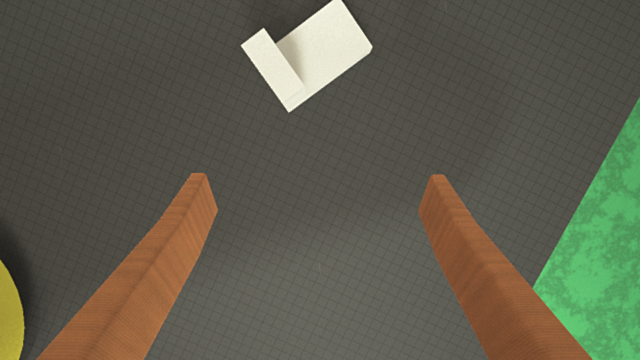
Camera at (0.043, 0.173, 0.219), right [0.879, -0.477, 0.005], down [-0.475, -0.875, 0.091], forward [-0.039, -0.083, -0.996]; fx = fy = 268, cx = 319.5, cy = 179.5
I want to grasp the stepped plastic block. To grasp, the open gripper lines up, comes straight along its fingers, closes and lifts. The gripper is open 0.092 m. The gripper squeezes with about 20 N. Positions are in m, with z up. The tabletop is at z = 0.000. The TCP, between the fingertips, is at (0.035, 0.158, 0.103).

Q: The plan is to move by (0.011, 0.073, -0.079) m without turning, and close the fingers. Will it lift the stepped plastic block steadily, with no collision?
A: Yes.

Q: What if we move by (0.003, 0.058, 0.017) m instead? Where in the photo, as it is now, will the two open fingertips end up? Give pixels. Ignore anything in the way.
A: (115, 53) and (376, 56)

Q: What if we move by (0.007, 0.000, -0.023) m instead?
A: (241, 180) and (418, 182)

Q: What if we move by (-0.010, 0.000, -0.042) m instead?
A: (225, 191) and (381, 192)

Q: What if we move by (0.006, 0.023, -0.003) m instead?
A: (199, 141) and (409, 143)
